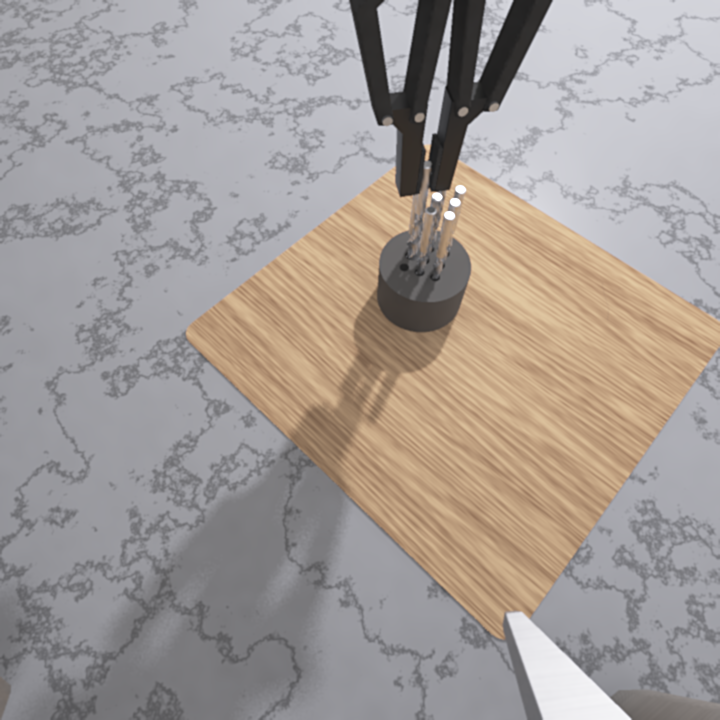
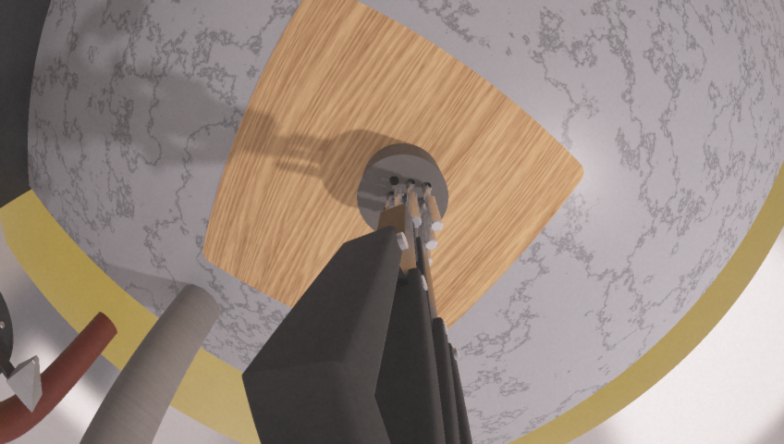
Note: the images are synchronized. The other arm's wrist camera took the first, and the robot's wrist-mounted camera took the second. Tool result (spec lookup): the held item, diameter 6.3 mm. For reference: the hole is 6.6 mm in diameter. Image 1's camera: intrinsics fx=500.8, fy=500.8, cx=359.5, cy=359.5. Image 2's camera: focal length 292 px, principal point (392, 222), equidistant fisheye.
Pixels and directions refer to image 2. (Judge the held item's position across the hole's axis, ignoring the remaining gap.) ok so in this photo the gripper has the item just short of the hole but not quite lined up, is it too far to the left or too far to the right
too far to the right
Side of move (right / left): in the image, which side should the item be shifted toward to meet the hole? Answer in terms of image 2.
Left
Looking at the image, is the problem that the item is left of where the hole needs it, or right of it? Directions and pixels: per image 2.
It's right of it.
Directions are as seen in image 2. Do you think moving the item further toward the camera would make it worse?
No
